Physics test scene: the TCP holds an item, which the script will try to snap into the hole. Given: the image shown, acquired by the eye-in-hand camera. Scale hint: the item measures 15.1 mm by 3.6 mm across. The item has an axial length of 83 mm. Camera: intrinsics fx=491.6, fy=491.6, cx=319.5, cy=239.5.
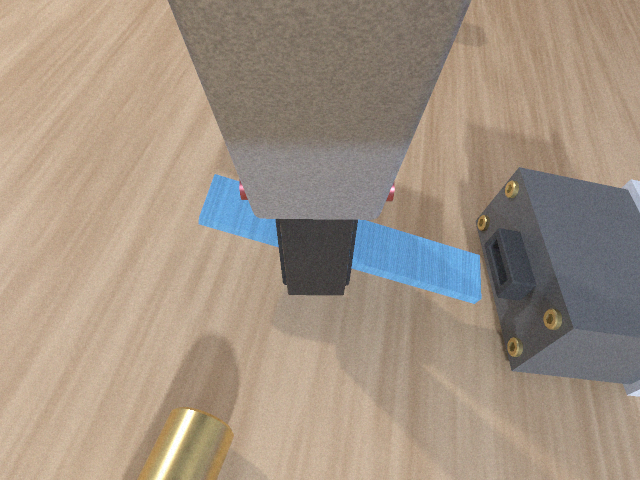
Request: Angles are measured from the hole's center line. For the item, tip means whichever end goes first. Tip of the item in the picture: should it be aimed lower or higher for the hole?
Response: higher
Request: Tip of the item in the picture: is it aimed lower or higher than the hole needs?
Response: lower
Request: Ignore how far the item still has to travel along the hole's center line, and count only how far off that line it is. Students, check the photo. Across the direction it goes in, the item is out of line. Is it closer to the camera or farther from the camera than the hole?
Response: Closer
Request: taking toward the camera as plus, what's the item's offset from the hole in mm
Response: +7.2 mm
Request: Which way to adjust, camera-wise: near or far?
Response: Far.
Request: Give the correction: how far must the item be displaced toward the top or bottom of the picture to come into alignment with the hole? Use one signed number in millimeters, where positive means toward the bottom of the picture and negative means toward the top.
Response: -6.2 mm
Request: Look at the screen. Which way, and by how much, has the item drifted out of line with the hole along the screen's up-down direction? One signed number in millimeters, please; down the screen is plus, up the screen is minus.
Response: +6.2 mm
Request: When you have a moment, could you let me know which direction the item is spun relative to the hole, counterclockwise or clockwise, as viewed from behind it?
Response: Clockwise
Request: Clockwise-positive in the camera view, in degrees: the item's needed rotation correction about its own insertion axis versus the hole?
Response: -5°
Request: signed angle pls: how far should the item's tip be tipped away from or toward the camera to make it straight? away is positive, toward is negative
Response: +2°
